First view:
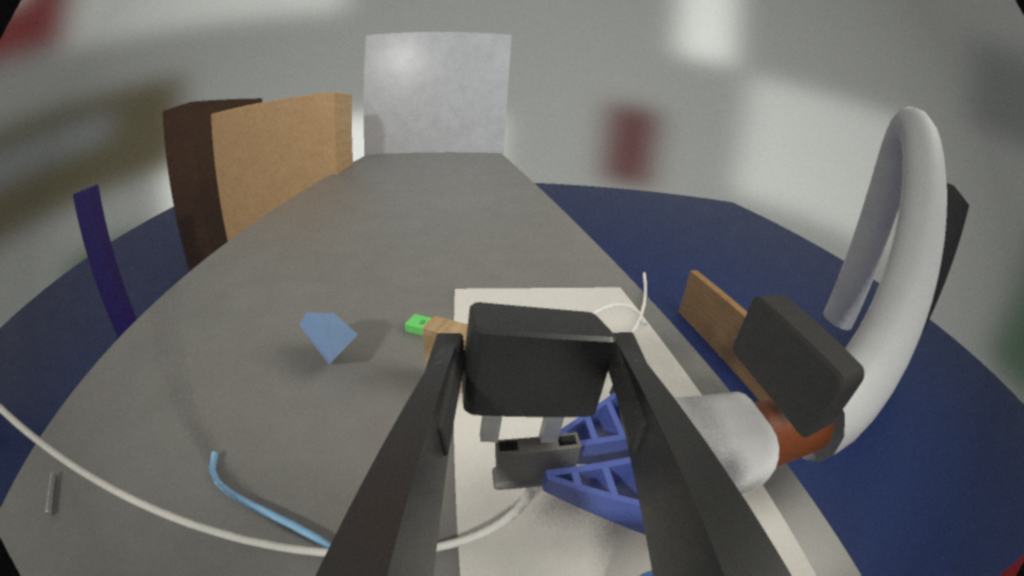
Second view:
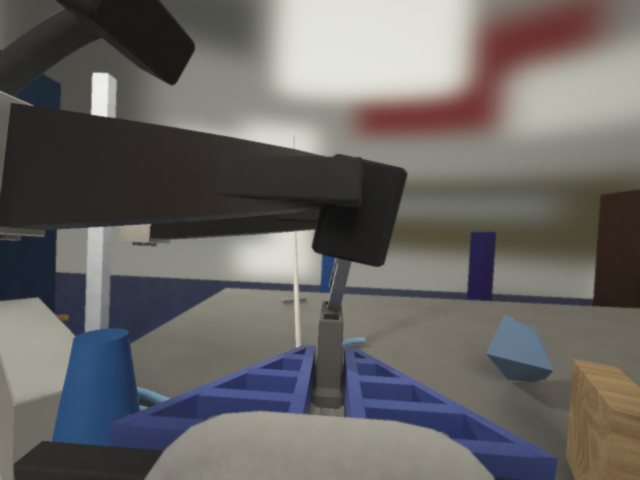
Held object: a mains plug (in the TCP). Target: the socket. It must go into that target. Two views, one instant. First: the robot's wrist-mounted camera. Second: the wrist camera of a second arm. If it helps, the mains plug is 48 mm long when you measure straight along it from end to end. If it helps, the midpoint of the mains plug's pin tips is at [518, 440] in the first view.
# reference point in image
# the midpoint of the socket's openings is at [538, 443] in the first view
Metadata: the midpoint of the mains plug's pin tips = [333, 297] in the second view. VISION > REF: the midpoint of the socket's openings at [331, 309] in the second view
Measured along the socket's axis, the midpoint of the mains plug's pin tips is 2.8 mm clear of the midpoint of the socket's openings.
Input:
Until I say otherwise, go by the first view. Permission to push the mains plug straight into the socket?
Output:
Not yet. Tilt the mains plug's tail end 6.2 degrees left and 12.0 degrees closer to the camera, pivoting on its leading end. Shift the mains plug 7.2 mm right and 1.1 mm farther from the camera. Then guide it straight in.
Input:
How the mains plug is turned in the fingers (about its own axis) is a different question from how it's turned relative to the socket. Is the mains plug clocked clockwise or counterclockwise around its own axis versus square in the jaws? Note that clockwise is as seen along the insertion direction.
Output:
counterclockwise
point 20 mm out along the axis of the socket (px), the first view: [542, 407]
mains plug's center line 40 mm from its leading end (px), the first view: [538, 343]
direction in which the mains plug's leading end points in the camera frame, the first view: [-0.15, 0.95, 0.28]
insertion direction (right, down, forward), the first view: [-0.03, 0.88, 0.47]
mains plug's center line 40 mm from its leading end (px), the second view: [358, 191]
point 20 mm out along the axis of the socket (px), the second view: [334, 251]
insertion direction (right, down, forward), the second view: [-0.05, 1.00, -0.01]
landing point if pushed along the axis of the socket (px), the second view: [332, 305]
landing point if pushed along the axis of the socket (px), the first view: [518, 444]
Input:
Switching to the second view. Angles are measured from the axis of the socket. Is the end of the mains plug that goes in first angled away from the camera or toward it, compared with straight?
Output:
away
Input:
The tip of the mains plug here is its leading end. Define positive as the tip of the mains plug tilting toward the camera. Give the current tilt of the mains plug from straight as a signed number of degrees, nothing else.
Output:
-8.6
